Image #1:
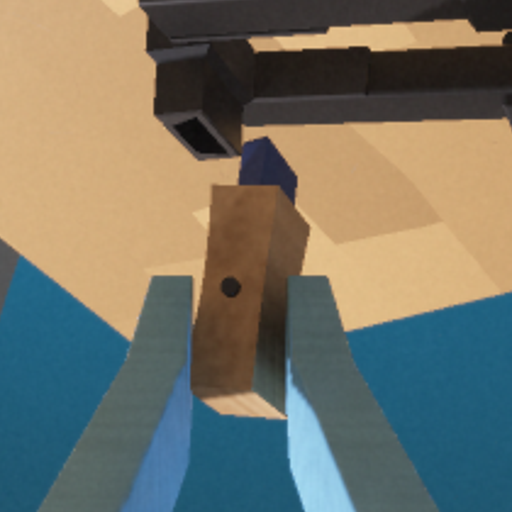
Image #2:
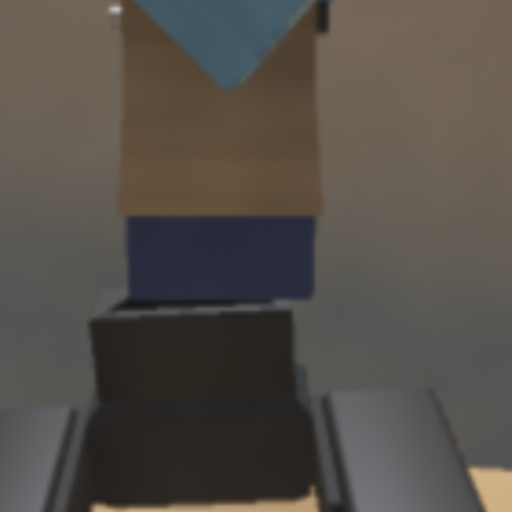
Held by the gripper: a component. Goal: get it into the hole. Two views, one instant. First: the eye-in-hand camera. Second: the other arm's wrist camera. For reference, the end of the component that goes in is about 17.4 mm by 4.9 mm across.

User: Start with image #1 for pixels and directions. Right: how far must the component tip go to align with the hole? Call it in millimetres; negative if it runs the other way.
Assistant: -12.0

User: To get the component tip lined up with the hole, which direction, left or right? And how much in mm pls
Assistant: 12.0 mm left

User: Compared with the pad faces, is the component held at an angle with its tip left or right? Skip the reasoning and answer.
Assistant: Right

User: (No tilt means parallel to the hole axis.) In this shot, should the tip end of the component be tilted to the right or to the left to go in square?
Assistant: It should be tilted to the left.

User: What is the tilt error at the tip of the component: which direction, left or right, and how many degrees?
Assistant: Right, 7°

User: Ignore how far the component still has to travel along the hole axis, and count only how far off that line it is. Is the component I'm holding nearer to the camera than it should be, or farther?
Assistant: It's nearer than it should be.

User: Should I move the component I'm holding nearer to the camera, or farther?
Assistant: I should move it farther.
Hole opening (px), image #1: x=199, y=138
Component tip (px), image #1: x=269, y=156
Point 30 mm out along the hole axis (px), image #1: x=191, y=311
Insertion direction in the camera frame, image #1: [0.02, -0.88, 0.47]
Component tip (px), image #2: x=221, y=293
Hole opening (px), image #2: x=191, y=298
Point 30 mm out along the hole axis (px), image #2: x=168, y=6
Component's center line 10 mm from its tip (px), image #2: x=220, y=188
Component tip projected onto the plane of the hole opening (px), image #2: x=225, y=351
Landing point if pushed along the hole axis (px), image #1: x=269, y=122

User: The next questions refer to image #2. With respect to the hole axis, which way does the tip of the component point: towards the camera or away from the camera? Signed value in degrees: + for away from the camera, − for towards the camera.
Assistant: -6
